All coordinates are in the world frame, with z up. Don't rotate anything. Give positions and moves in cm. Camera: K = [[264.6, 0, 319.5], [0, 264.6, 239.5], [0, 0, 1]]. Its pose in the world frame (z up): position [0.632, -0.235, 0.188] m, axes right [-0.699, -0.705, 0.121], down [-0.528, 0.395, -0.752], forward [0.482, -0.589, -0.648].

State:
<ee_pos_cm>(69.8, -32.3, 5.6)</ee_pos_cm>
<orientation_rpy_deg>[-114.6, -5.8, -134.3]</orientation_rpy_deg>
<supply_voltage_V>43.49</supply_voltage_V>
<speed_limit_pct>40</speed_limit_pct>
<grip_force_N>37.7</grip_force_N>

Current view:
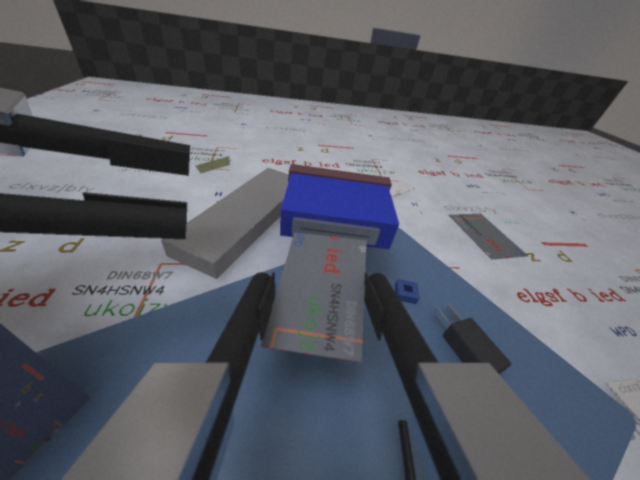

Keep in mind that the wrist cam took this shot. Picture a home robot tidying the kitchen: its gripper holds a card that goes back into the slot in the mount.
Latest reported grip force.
37.7 N

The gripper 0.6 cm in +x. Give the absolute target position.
(70.4, -32.3, 5.6)
